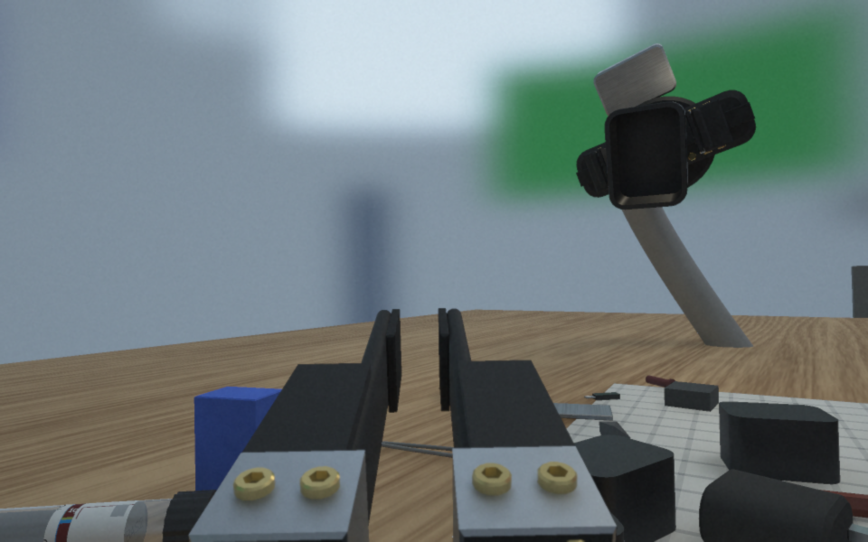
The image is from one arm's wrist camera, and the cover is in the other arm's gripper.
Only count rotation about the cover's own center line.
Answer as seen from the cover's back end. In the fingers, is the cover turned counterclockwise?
Yes

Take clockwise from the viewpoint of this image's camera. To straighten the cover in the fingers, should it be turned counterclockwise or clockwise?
Counterclockwise

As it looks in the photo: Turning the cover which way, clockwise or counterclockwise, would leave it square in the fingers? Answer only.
Counterclockwise
